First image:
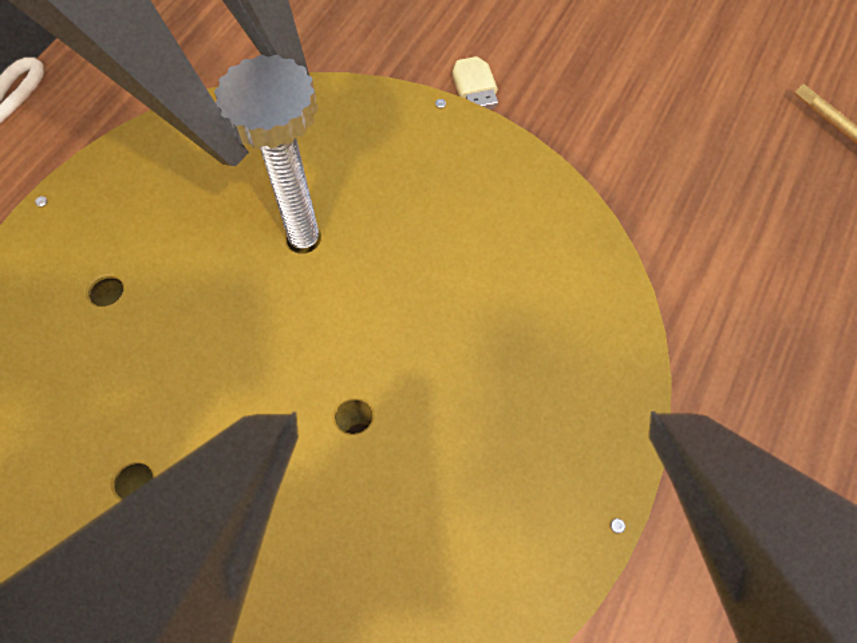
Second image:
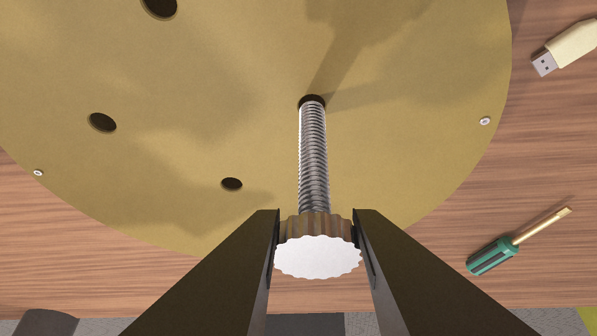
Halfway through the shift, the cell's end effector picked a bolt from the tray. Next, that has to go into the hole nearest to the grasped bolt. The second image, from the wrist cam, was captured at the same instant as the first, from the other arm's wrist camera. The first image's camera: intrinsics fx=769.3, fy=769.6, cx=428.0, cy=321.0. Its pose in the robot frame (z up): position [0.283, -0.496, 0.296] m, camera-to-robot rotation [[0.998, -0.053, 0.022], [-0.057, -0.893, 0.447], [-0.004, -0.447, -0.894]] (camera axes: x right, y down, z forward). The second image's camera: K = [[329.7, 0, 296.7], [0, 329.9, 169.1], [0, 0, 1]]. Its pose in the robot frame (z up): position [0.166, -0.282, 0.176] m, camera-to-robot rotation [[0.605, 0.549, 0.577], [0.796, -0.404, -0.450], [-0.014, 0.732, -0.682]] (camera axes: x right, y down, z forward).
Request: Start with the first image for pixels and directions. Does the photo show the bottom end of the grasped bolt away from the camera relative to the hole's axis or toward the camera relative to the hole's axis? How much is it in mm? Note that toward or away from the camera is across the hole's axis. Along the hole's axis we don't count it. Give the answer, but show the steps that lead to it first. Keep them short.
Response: The first image: tip at (303, 235), hole at (302, 238)
The second image: tip at (311, 110), hole at (311, 106)
Let g be the gap along the axis, d the offset away from the first image's camera, and s the offset to the right in the first image
s ≈ 0.4 mm
In the first image it looks 0.7 mm out along the axis: 0.56 g + 0.83 d = 0.7
In the second image it looks 1.8 mm out along the axis: 0.59 g - 0.6 d + 0.54 s = 1.8
Solving: g = 2.1 mm, d = -0.6 mm
Answer: toward, 0.6 mm
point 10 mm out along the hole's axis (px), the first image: (298, 223)
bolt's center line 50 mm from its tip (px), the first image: (280, 150)
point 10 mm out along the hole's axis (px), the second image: (312, 119)
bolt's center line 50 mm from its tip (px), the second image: (314, 193)
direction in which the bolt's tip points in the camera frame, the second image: [0.01, -0.73, 0.68]
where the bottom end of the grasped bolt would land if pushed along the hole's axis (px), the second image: (311, 107)
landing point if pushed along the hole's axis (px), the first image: (304, 238)
